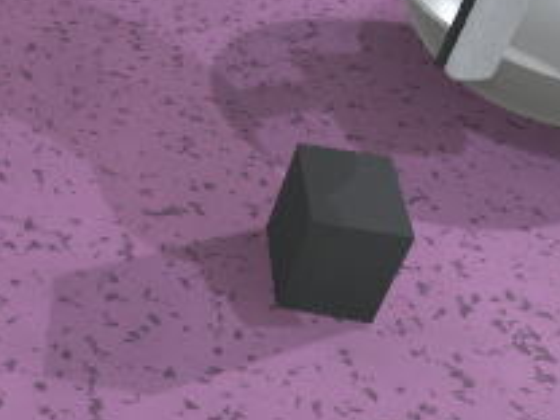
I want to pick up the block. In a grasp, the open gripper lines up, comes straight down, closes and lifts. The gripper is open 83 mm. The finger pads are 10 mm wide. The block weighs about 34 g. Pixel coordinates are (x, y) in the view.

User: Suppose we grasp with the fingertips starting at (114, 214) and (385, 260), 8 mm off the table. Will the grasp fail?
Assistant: No
